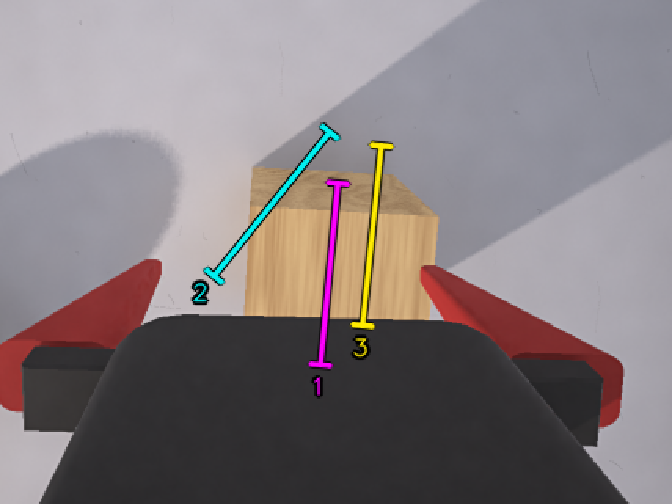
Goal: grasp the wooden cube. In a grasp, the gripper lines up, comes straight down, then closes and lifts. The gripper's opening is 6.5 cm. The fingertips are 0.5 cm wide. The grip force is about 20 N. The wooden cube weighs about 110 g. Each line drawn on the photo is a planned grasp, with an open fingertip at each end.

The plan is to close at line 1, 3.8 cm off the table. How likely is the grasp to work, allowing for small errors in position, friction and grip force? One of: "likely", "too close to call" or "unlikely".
likely
